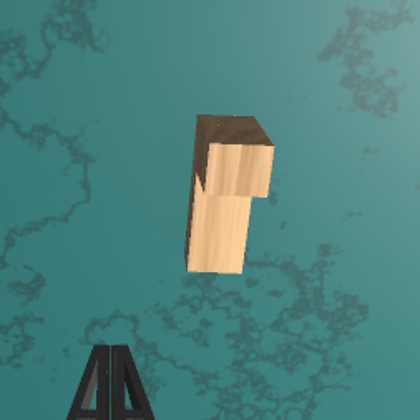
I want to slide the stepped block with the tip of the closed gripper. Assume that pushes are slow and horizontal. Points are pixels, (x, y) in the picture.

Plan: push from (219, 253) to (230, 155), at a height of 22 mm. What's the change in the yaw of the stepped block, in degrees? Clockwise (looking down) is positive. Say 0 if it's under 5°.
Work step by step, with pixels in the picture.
In the picture, it goes mostly up.
The center of mass is at (224, 184). Projected to the push's height, it's at (226, 191).
The push's line passes through the center of mass.
Pushing up, through the center of mass, slides it with almost no turn.
Answer: 0
